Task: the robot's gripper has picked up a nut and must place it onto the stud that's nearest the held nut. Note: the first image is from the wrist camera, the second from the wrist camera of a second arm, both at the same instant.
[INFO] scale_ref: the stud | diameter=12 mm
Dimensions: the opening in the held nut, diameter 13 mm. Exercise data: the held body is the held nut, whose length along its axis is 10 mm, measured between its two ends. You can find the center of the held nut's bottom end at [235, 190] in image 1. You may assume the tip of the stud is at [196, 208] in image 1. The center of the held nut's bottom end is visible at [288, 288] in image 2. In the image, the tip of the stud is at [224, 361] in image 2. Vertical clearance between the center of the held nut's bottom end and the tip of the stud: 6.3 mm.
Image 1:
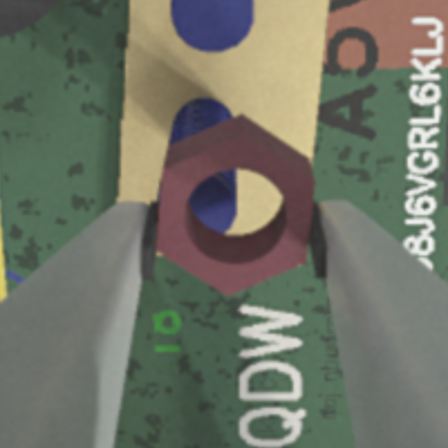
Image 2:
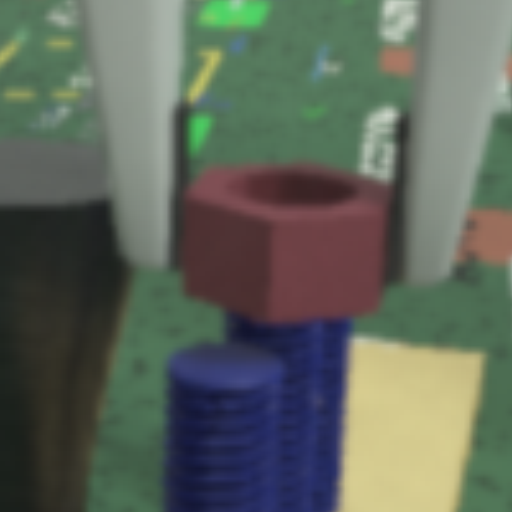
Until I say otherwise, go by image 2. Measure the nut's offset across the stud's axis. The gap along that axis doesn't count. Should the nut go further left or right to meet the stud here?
left
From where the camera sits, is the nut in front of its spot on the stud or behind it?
behind
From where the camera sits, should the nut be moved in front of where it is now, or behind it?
in front
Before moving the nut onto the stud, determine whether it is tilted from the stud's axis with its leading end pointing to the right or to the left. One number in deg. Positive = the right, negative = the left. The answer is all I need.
0.0
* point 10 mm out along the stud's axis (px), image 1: [193, 234]
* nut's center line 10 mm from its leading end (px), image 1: [235, 217]
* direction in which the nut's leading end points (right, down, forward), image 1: [-0.02, -0.13, 0.99]
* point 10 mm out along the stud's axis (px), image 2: [228, 264]
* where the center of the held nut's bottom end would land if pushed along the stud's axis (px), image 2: [285, 348]
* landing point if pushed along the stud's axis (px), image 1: [234, 175]
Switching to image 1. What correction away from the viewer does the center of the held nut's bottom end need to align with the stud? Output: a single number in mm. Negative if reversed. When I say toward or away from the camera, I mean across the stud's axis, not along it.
+5.2
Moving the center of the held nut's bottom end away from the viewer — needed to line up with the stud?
yes
